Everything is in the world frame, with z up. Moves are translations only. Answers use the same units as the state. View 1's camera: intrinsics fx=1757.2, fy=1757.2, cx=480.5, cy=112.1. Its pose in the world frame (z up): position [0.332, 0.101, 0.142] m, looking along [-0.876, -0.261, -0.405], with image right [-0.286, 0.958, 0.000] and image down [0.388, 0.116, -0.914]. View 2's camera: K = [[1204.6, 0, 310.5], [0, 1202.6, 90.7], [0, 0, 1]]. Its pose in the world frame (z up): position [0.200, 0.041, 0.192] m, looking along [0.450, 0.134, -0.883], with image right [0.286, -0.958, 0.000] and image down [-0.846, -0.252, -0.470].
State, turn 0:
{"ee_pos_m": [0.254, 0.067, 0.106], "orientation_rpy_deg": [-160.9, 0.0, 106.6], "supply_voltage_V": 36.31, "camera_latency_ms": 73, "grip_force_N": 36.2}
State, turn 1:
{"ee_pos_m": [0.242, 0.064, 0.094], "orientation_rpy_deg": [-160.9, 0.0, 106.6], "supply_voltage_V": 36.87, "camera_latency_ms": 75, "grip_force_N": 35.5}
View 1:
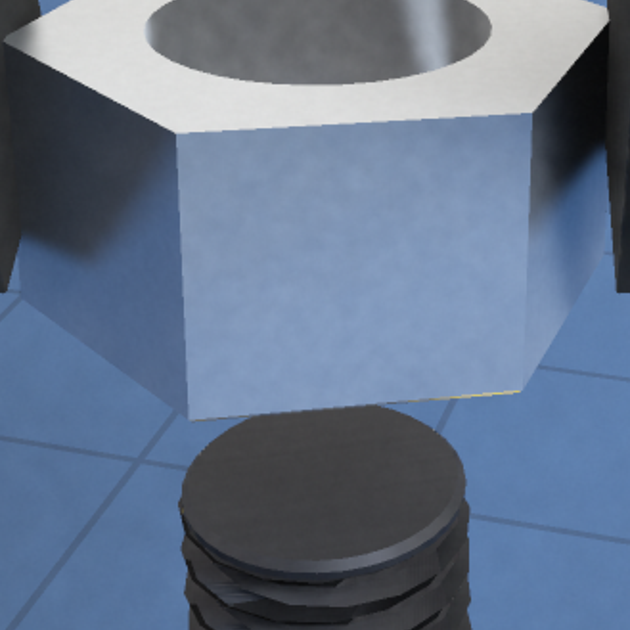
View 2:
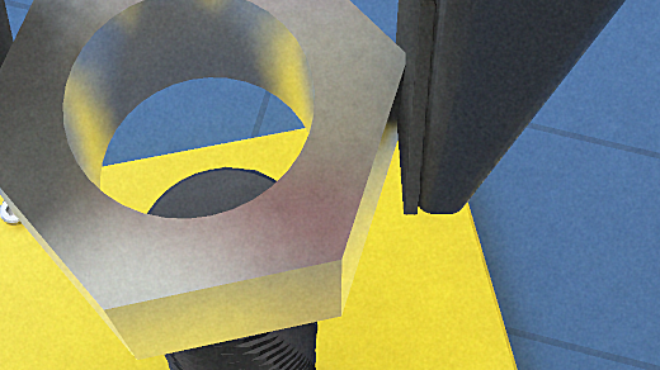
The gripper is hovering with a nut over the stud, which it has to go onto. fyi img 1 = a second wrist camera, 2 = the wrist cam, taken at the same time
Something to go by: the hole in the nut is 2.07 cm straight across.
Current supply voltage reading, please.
36.87 V
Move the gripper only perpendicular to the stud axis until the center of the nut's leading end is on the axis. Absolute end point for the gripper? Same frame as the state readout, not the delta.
[0.241, 0.063, 0.094]
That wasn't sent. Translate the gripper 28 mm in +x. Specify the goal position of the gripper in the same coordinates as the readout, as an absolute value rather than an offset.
[0.270, 0.064, 0.094]
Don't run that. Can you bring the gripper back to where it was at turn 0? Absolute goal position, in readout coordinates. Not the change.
[0.254, 0.067, 0.106]
